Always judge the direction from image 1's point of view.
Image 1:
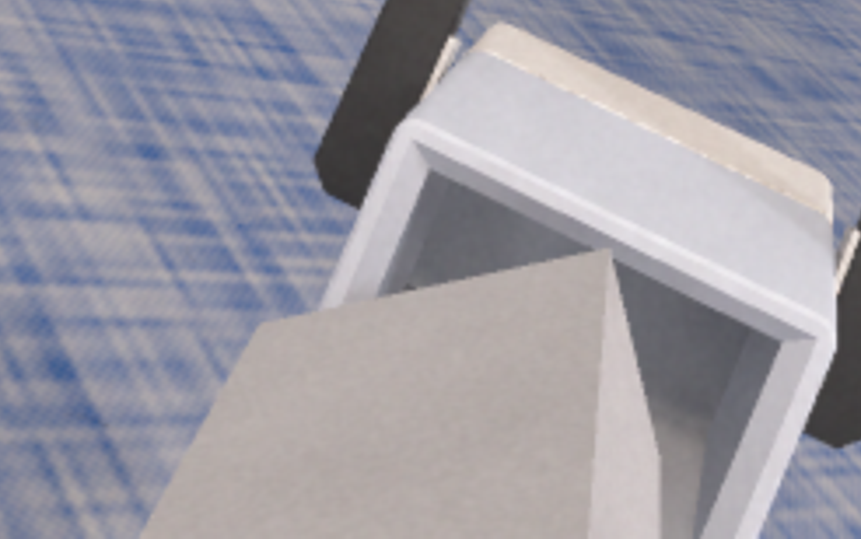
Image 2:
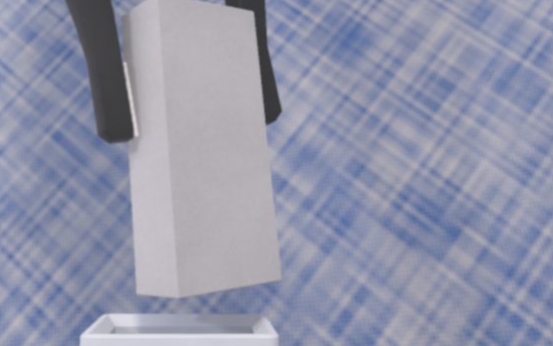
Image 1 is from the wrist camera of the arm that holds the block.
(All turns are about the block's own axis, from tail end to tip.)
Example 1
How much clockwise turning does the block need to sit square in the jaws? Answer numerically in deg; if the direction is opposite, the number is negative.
13

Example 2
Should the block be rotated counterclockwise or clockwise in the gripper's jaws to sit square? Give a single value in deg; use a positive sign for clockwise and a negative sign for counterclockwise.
13
